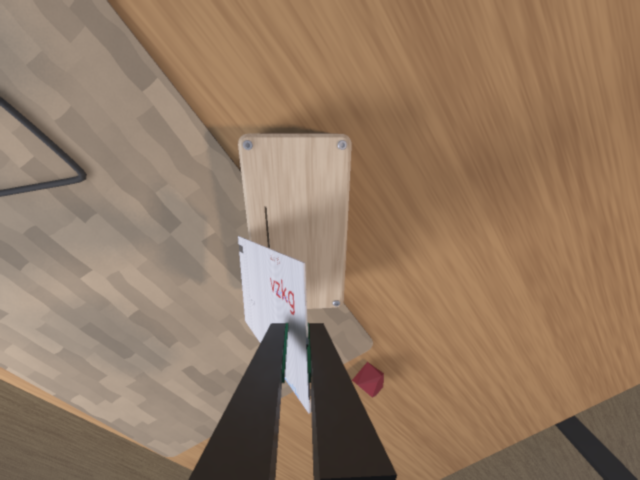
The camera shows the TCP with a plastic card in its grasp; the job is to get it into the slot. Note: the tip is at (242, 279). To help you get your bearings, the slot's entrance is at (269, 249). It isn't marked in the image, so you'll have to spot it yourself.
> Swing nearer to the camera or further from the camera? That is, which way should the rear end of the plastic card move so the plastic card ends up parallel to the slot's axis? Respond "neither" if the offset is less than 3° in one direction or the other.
Further
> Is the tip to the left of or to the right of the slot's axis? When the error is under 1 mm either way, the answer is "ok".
Left
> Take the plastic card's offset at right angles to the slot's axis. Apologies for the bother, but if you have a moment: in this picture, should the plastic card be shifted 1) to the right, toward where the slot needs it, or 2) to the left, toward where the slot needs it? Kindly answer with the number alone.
1
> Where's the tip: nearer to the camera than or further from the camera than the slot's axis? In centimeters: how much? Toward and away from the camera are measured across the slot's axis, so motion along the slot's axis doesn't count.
2.07 cm further
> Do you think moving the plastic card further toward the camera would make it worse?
No
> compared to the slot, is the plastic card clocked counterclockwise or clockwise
clockwise
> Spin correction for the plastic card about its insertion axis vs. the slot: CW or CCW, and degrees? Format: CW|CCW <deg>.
CCW 2.6
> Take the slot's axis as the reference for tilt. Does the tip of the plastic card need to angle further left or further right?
Further right
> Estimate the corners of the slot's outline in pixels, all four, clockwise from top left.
(264, 208), (266, 208), (273, 285), (270, 285)
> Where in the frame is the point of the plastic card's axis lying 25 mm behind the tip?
(254, 291)
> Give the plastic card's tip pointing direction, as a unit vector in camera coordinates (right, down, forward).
[-0.50, -0.14, 0.85]
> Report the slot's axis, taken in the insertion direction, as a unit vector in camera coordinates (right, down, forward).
[-0.09, -0.41, 0.91]
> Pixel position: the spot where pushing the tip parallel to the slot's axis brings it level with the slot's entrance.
(244, 272)
